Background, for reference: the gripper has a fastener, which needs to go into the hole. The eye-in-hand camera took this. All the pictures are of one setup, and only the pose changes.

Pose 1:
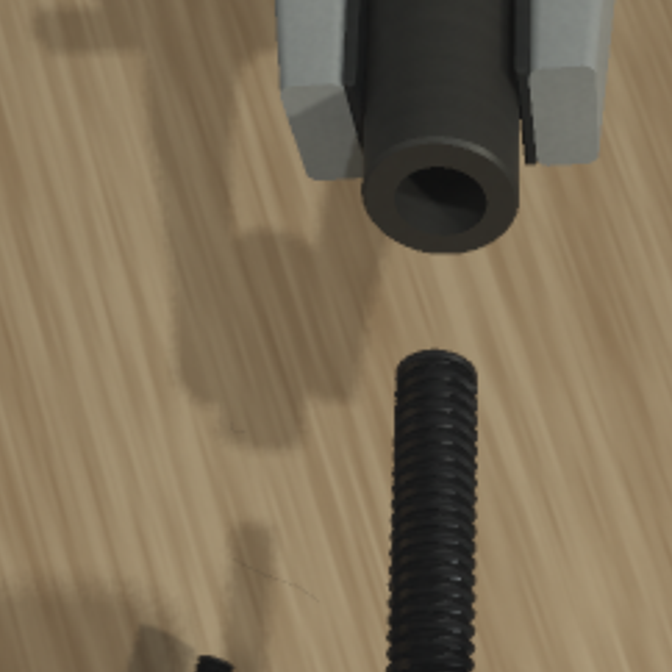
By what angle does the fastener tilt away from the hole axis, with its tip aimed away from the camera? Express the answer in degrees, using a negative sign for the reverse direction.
0
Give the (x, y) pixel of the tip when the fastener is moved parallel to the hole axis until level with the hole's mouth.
(440, 202)

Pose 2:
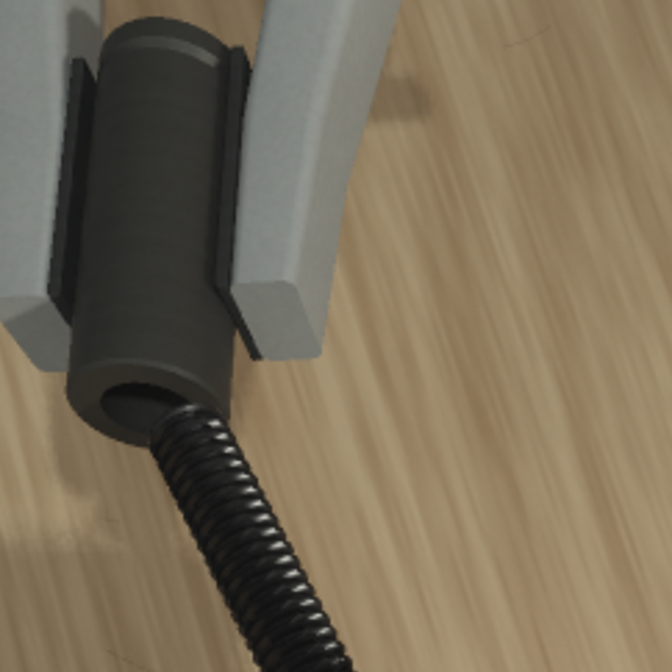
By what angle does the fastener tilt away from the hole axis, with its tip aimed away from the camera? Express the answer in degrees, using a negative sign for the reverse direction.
12
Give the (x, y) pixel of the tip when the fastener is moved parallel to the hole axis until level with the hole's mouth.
(188, 395)

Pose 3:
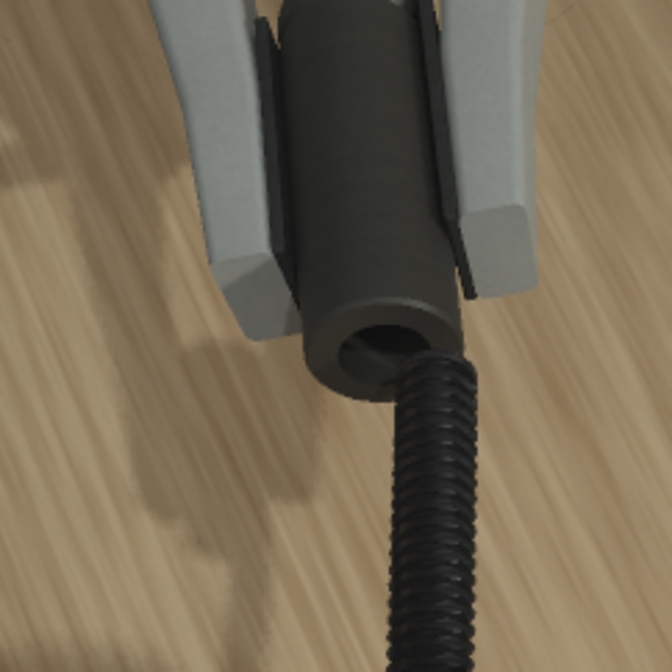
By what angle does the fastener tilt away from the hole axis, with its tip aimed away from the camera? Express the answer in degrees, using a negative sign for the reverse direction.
-1
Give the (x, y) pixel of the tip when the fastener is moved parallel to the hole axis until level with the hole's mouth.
(433, 341)

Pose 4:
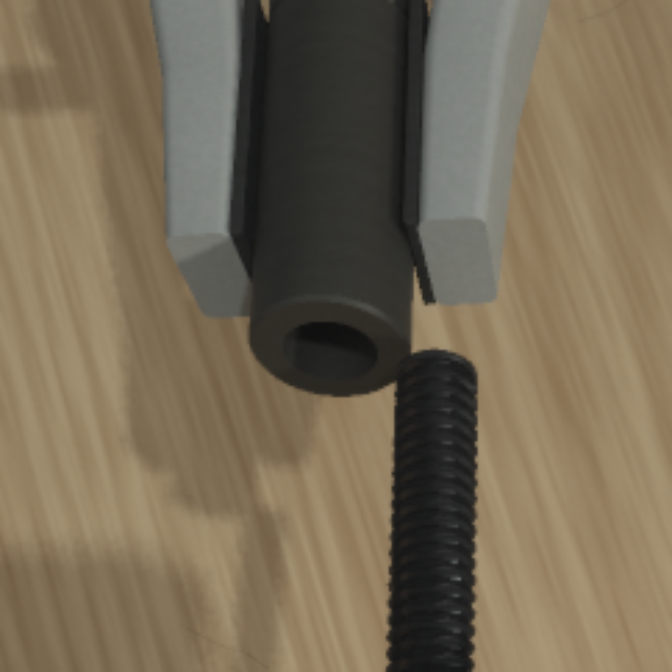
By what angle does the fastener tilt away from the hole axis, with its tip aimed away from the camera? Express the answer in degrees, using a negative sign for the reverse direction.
0
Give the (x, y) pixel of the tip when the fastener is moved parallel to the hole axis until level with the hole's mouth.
(437, 343)

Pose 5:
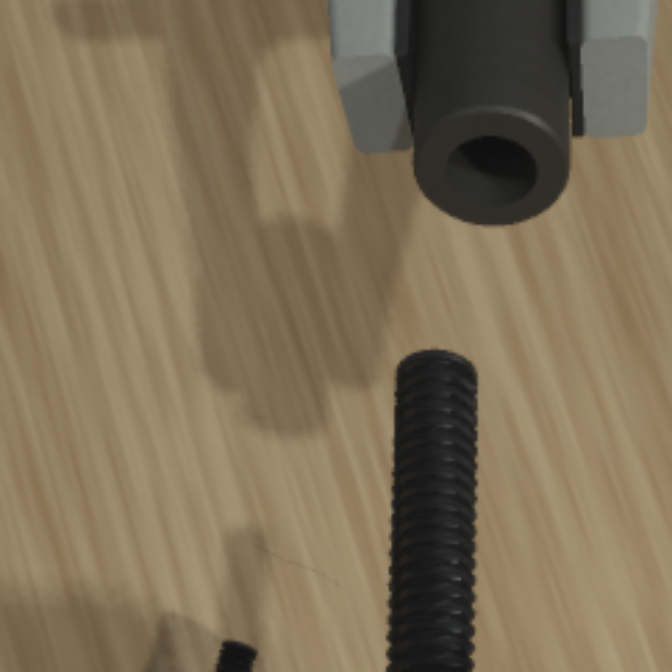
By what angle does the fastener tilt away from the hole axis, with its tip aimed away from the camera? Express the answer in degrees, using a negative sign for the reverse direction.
0
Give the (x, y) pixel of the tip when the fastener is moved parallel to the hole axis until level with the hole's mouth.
(441, 174)

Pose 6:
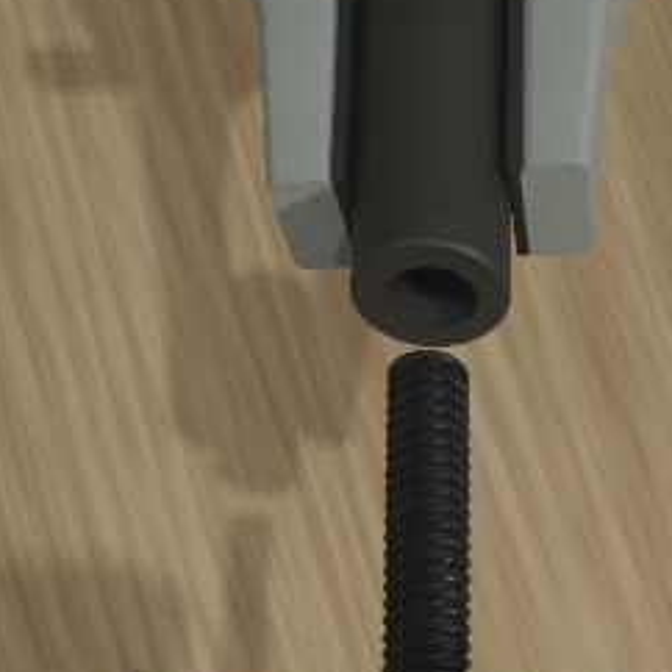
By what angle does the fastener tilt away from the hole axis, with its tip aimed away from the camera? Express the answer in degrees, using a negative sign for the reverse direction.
0
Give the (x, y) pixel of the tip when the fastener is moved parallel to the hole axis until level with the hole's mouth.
(430, 296)

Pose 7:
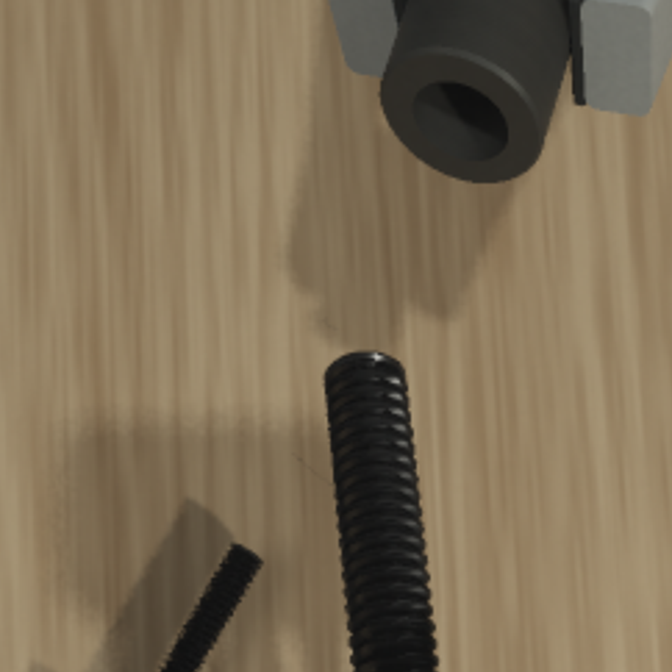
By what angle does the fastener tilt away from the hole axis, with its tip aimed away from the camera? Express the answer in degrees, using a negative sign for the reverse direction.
8
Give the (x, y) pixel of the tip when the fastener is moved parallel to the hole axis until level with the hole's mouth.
(426, 178)

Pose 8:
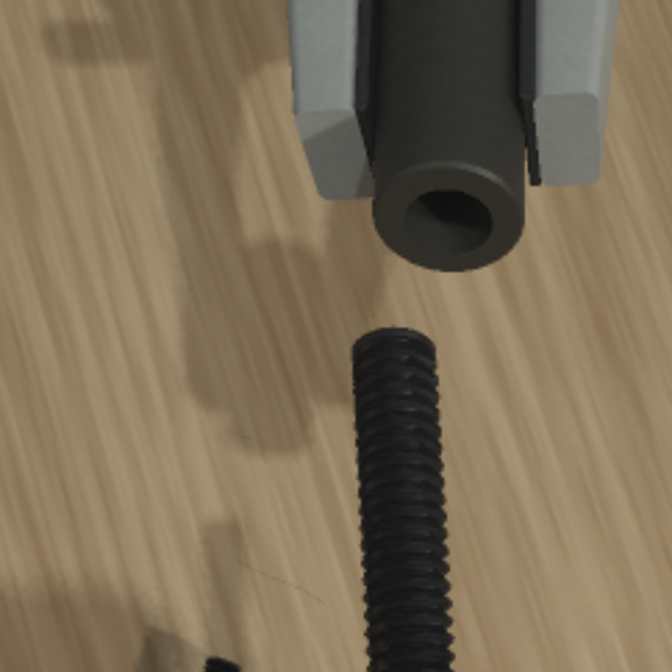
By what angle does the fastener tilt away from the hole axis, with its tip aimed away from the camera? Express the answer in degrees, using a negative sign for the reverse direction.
-5
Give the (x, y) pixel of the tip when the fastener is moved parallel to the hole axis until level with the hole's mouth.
(399, 160)
